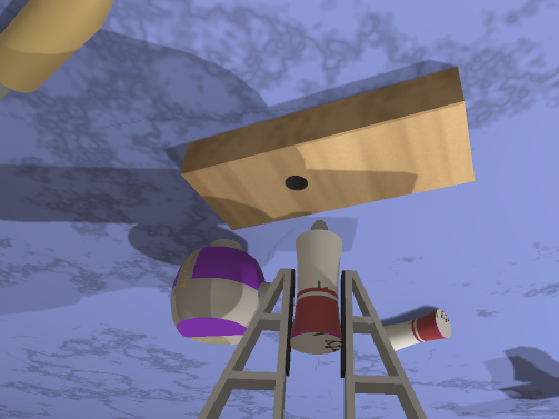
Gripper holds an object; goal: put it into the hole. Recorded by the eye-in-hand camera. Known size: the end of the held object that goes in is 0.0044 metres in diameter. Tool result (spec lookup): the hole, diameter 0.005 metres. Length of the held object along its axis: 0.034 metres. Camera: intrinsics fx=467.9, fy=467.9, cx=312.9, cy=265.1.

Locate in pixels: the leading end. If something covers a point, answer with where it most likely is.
(319,223)

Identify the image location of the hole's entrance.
(296,183)

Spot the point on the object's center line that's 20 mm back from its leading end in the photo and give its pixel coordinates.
(317,289)

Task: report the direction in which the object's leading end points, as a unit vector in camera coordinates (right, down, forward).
[0.03, -0.84, 0.55]

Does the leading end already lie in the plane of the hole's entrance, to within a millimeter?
yes

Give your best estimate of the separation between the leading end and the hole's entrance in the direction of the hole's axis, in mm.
0.2

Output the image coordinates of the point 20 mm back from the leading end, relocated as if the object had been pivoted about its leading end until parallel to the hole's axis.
(317,291)

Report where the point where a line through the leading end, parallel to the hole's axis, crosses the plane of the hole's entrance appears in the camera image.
(319,222)

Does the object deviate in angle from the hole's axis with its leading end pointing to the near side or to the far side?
far side

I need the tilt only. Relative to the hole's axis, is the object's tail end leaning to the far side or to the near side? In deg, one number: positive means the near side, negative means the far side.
+3

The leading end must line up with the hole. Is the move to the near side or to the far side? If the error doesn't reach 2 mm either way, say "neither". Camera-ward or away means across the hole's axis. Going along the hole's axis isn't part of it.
near side

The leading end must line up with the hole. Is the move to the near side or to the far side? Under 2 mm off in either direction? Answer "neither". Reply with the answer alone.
near side
